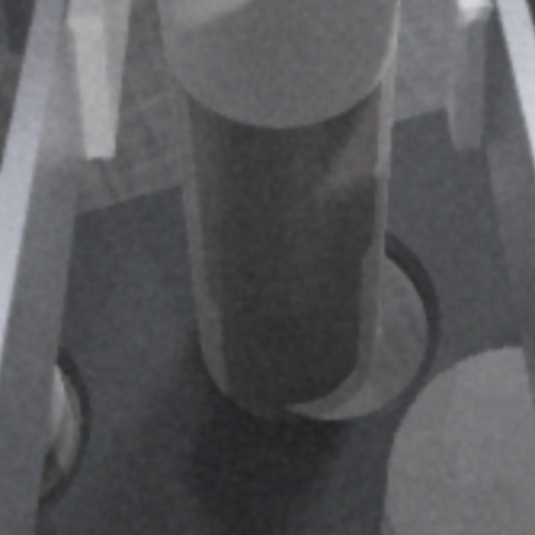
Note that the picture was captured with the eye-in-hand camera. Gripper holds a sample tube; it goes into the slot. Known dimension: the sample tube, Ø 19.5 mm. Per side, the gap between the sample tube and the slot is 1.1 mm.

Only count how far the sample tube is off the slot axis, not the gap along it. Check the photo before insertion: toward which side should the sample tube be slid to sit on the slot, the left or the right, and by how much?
The right, 5 mm
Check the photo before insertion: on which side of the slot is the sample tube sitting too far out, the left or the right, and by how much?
The left, 5 mm
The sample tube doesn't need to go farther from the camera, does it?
Yes, it does.
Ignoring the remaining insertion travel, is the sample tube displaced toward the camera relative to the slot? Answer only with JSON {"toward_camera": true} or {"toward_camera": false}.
{"toward_camera": true}
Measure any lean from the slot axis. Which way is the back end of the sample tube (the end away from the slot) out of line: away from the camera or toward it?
Away from the camera
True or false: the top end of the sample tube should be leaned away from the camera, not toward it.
False
